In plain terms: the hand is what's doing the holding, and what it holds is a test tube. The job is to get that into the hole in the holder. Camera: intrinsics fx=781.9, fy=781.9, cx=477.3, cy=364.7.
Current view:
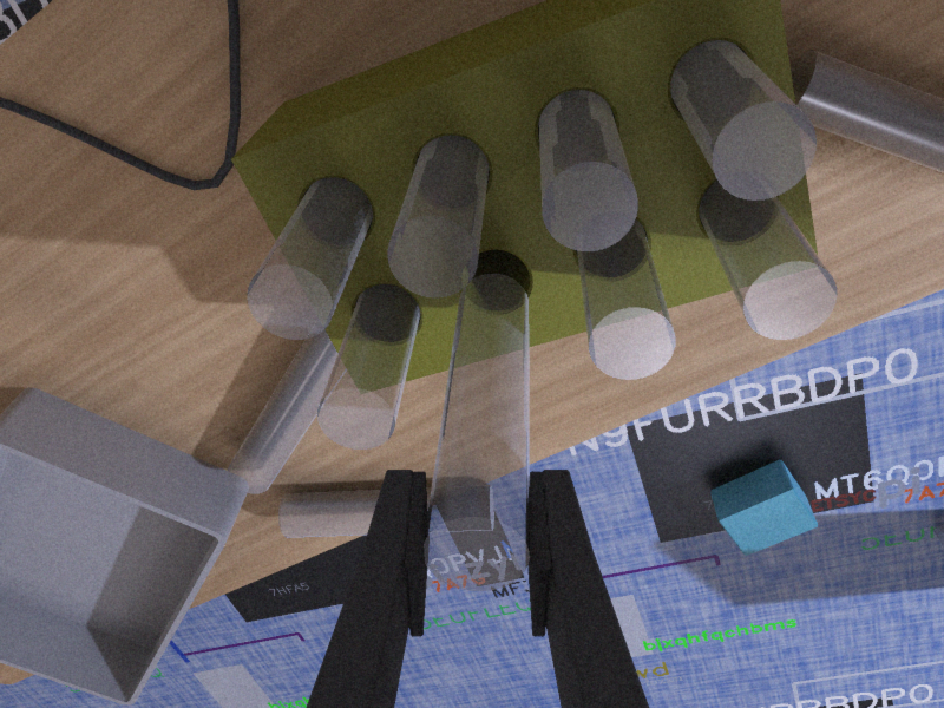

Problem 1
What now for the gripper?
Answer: It's lined up and straight, so slide it straight in.
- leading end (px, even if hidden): [493, 302]
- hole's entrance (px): [495, 282]
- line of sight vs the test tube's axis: 30°
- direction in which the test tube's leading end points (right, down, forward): [0.05, -0.56, 0.83]
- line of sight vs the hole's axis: 28°
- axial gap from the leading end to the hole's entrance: 10.1 mm
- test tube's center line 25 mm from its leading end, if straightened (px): [489, 358]
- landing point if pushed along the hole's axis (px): [495, 283]
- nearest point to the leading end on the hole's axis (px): [494, 301]
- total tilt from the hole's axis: 0°
